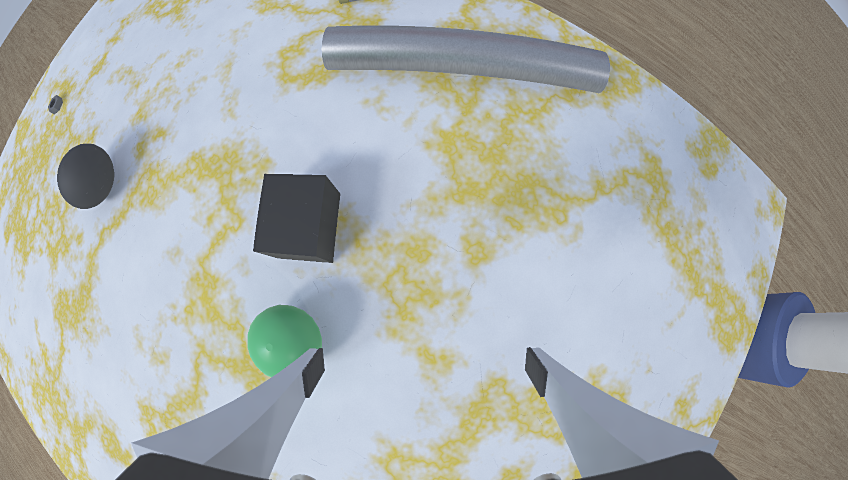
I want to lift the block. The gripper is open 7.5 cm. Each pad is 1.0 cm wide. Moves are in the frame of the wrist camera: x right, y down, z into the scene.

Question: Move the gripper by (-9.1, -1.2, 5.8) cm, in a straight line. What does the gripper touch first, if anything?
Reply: Nothing
